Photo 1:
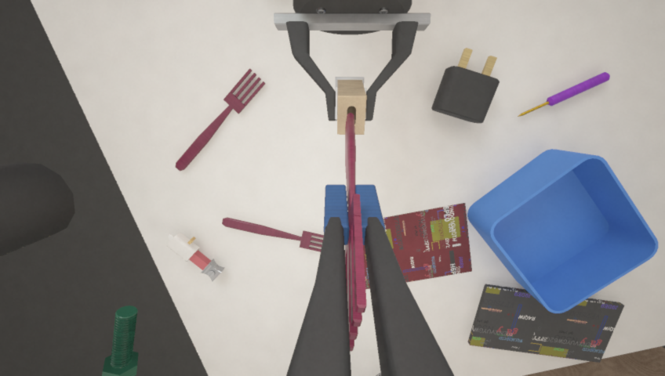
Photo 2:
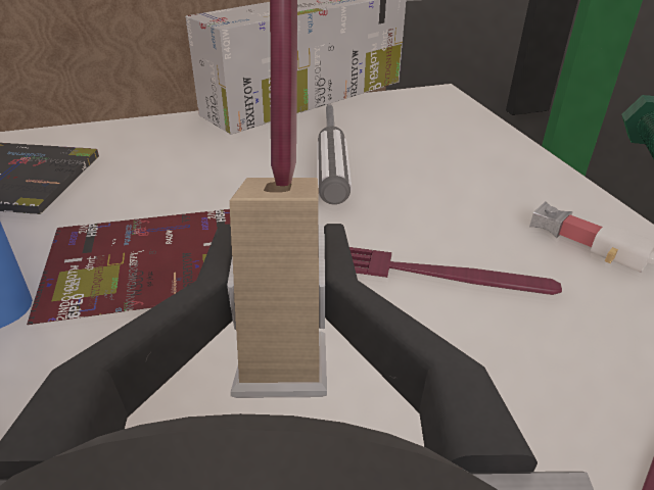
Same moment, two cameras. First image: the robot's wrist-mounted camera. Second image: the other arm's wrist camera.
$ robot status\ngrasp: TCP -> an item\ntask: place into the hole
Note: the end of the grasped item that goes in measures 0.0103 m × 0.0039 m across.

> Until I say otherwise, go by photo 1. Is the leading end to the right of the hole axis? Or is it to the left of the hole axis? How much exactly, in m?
0.001 m left
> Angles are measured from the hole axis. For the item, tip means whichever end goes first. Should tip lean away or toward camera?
away
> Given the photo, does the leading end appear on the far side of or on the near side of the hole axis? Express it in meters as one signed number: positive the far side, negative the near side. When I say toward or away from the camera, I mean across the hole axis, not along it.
0.001
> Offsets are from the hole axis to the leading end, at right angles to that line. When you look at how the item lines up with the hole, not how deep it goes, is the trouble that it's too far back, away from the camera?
Yes
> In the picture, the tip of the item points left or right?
right
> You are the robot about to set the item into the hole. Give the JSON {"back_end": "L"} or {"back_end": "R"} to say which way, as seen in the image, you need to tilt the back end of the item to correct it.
{"back_end": "R"}
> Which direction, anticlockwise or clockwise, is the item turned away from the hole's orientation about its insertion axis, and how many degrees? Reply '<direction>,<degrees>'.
clockwise,6
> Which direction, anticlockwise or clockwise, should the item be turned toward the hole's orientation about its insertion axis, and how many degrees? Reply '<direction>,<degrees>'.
anticlockwise,6
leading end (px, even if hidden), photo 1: (349, 119)
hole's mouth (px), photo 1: (351, 116)
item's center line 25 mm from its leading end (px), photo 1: (349, 139)
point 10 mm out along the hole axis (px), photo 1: (352, 122)
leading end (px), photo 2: (283, 183)
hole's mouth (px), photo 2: (278, 186)
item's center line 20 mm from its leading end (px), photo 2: (284, 76)
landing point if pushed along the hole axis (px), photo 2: (284, 185)
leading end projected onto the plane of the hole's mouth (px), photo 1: (349, 119)
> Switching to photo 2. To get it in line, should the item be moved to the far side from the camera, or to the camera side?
To the camera side, 2 mm.
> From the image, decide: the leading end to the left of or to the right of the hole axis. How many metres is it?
0.001 m right
